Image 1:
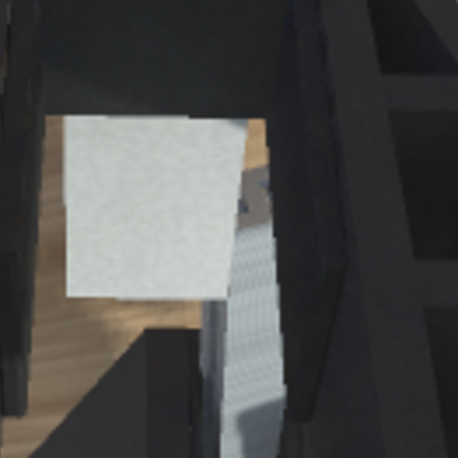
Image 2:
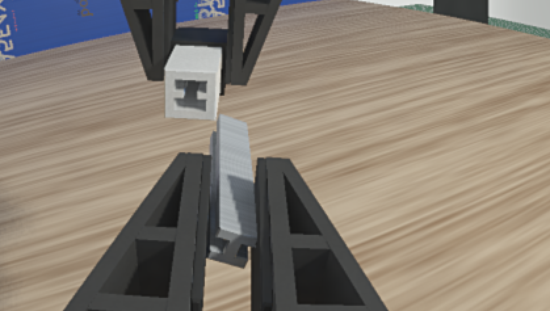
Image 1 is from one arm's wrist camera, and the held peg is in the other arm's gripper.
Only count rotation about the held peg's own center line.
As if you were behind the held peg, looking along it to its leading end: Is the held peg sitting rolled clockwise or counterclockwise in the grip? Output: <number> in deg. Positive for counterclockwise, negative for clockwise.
-17.1

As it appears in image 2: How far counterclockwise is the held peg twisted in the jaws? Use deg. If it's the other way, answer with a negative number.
-17.1

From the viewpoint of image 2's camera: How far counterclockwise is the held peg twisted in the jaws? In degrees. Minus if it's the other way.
-17.1

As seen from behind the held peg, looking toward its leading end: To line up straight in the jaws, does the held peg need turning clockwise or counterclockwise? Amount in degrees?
17.1 deg counterclockwise
